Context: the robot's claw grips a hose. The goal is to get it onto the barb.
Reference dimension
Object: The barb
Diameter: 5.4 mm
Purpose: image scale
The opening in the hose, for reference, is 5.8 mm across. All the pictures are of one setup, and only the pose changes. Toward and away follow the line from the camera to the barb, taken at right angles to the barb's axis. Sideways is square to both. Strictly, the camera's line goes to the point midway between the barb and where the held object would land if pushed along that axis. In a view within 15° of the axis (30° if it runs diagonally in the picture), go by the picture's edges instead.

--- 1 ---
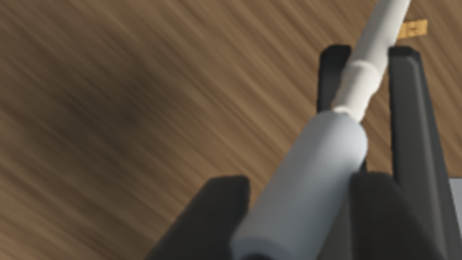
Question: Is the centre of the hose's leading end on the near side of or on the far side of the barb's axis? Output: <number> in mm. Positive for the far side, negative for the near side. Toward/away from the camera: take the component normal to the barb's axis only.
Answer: 0.1

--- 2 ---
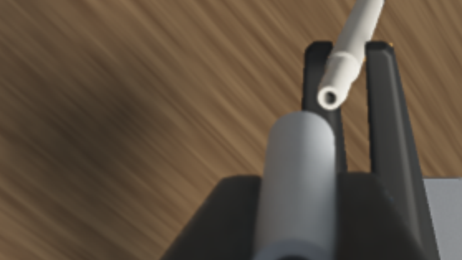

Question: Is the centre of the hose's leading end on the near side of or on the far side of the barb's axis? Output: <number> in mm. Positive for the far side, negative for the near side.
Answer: -3.2

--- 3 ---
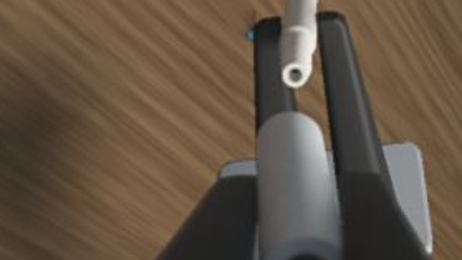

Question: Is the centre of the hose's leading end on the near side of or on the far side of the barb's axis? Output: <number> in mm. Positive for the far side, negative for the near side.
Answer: 2.2

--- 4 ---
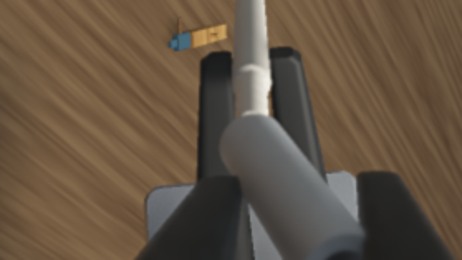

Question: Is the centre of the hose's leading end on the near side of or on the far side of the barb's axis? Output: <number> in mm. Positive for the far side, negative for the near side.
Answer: 0.0

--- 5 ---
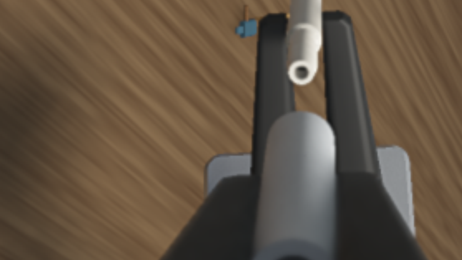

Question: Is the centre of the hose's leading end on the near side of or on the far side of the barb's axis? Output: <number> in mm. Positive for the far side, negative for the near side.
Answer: 2.5
